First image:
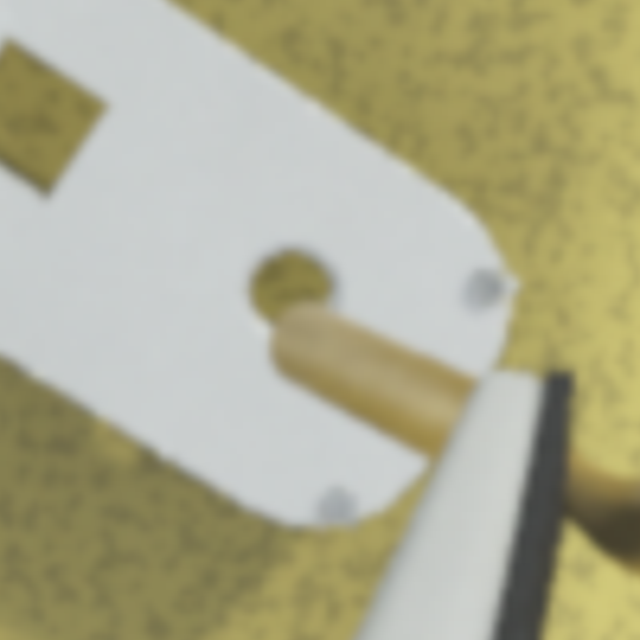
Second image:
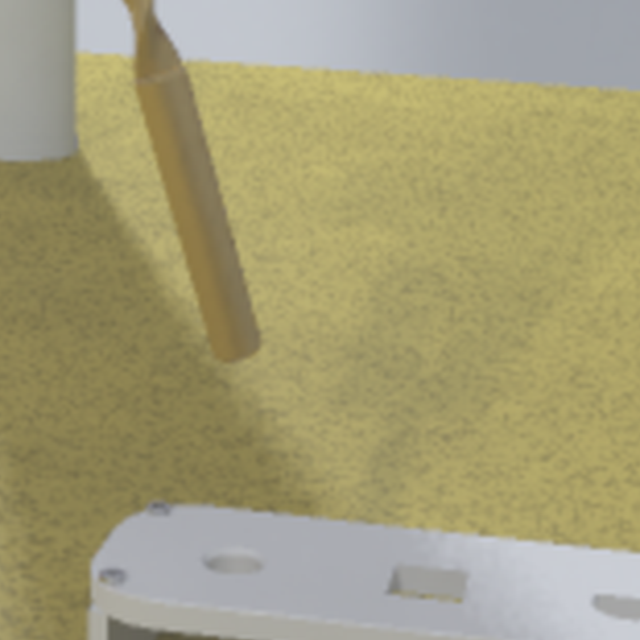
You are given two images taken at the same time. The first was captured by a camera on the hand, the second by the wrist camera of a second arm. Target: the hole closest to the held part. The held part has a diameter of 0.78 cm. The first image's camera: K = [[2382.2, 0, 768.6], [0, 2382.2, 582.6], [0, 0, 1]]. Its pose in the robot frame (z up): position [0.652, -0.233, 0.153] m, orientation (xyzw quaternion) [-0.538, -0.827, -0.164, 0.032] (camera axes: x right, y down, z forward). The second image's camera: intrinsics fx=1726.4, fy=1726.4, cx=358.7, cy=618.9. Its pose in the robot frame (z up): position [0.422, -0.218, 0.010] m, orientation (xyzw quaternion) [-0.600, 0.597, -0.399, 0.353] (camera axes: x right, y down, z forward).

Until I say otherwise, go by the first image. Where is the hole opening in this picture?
(291, 293)
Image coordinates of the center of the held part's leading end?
(306, 344)
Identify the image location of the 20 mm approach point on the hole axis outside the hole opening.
(299, 318)
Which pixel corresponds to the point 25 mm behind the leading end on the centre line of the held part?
(408, 396)
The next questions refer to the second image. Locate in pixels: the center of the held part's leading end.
(239, 354)
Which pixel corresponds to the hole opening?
(234, 560)
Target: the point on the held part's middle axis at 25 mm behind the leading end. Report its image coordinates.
(194, 197)
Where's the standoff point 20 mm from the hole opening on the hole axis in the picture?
(237, 443)
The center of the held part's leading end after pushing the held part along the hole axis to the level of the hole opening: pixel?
(233, 559)
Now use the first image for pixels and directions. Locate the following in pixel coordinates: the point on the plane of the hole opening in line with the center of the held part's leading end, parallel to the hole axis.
(291, 298)
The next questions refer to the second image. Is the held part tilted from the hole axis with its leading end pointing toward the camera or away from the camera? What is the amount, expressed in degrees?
5 degrees away
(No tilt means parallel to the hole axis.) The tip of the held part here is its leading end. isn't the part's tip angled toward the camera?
no
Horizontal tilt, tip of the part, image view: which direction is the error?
Right
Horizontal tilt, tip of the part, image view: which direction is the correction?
Left
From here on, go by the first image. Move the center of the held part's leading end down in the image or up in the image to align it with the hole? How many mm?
0.5 mm up
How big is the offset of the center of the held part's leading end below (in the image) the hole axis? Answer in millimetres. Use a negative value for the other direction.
+0.5
